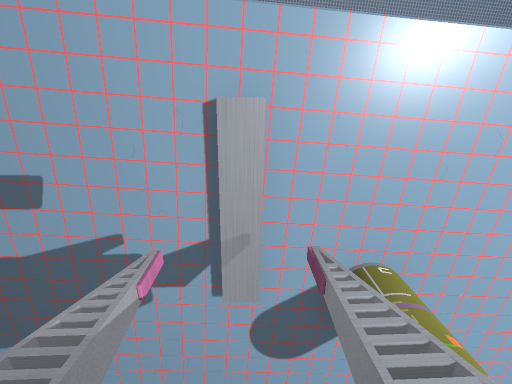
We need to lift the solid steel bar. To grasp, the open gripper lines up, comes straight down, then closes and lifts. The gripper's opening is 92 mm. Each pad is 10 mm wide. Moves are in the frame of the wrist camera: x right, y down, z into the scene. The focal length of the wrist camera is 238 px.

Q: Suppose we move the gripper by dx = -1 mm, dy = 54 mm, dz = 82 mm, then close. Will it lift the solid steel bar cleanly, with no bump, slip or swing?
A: No
